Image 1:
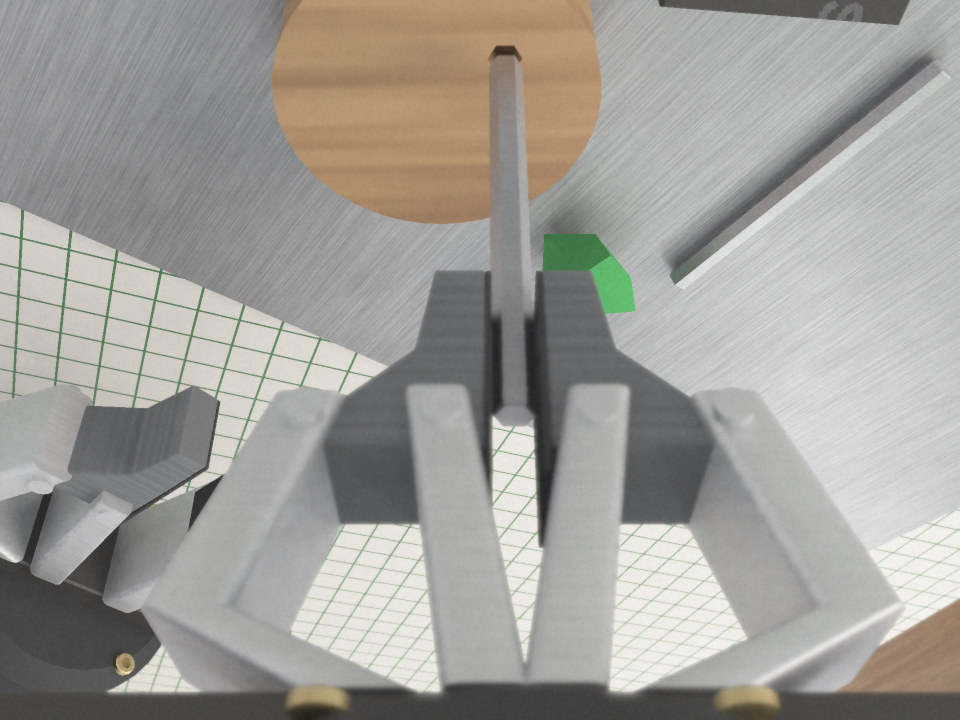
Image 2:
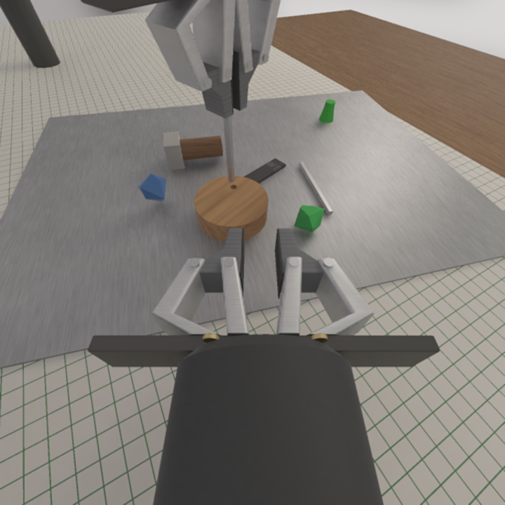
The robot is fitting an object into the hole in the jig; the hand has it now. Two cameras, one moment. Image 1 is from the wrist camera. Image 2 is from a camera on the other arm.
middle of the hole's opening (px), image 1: (504, 58)
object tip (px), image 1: (505, 66)
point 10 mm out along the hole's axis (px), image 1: (506, 93)
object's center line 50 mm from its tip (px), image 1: (511, 278)
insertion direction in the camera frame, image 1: [-0.02, -0.77, 0.63]
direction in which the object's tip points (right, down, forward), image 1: [0.00, -0.78, 0.63]
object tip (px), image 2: (231, 180)
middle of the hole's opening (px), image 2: (233, 186)
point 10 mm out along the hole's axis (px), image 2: (233, 176)
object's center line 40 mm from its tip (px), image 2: (228, 133)
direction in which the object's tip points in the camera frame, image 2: [-0.01, 0.58, 0.82]
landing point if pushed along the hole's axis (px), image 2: (231, 185)
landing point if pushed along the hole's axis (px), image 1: (504, 48)
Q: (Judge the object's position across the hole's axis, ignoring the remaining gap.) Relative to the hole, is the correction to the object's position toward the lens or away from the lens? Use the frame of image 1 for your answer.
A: Away from the lens
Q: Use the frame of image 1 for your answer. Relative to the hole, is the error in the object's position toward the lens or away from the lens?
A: Toward the lens
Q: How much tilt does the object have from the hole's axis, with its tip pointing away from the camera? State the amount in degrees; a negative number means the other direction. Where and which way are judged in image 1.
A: 0
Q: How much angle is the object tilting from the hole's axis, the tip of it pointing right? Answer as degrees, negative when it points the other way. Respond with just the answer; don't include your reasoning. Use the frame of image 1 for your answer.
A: +1
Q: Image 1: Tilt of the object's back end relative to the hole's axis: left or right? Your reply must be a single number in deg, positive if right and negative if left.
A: -1
